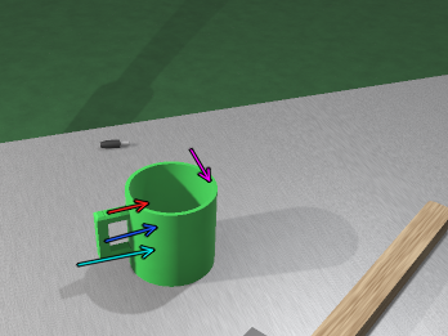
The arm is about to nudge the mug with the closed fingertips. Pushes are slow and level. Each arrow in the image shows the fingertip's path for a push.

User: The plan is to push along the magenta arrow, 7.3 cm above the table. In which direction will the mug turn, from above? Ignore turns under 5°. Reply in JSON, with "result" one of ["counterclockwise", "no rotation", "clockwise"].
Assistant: {"result": "clockwise"}
